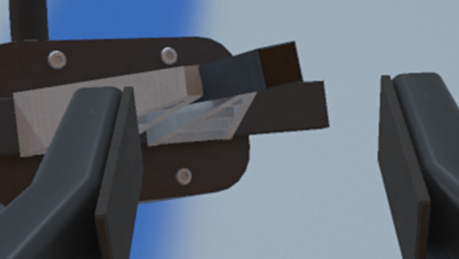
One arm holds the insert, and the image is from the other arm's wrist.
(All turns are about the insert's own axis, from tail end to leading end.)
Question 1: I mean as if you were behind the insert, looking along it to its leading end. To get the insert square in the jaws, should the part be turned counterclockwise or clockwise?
counterclockwise
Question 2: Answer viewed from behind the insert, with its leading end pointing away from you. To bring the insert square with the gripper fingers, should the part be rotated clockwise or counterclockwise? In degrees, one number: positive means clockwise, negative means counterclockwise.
-8
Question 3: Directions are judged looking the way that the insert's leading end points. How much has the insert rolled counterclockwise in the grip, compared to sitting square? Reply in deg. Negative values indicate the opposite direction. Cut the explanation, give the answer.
-8
